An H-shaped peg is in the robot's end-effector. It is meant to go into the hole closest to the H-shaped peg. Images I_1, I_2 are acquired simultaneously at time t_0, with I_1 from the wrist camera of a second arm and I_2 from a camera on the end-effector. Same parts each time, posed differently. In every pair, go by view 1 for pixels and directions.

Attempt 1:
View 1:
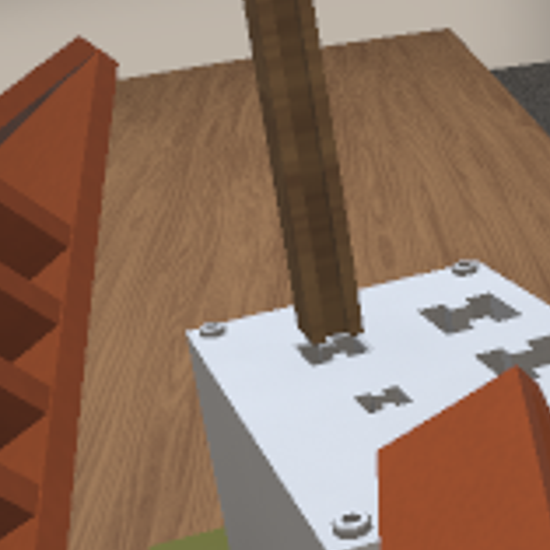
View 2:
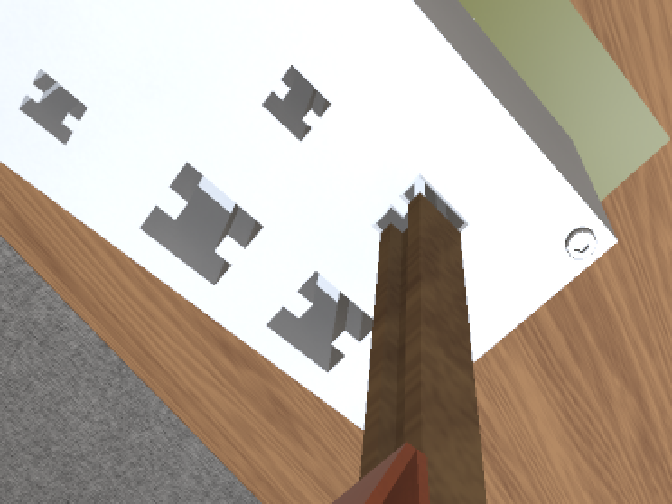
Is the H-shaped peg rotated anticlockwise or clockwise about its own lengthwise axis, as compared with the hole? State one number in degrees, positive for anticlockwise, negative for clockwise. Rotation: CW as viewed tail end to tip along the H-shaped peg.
0.0

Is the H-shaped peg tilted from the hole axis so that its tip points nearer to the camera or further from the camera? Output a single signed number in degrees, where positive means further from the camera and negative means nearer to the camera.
0.0

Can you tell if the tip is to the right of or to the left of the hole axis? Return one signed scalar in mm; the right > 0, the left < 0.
0.0
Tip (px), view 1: [330, 332]
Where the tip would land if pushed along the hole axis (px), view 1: [333, 347]

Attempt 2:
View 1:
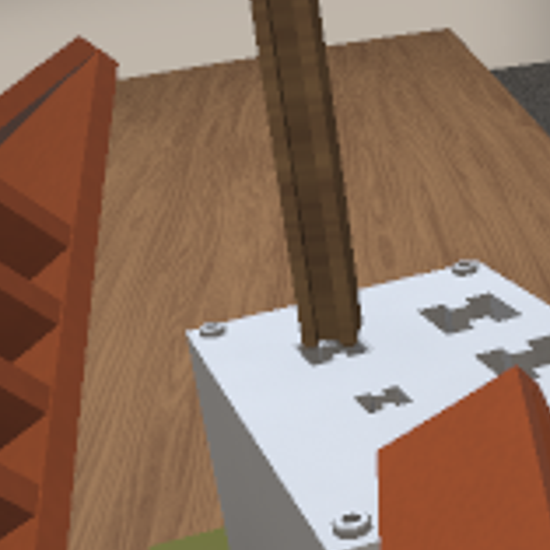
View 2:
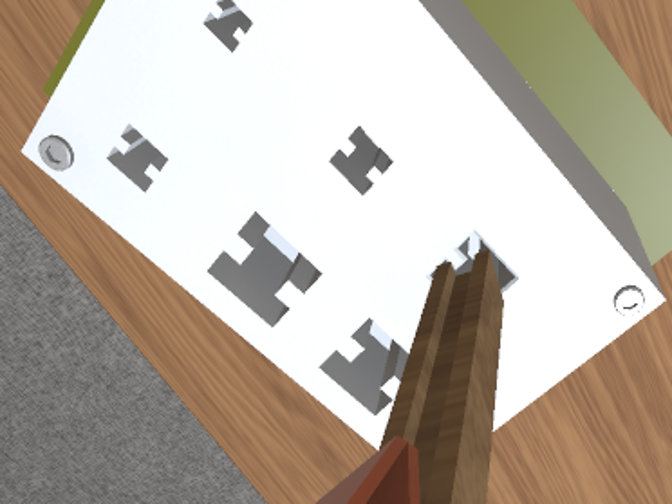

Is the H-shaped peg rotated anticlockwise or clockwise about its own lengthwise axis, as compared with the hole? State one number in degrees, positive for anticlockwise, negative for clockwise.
-26.3

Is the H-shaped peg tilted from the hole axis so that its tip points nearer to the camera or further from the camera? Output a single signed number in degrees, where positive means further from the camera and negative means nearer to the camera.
3.4

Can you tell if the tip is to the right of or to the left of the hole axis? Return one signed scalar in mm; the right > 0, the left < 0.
0.4
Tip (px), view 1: [333, 337]
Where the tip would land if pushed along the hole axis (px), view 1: [334, 347]
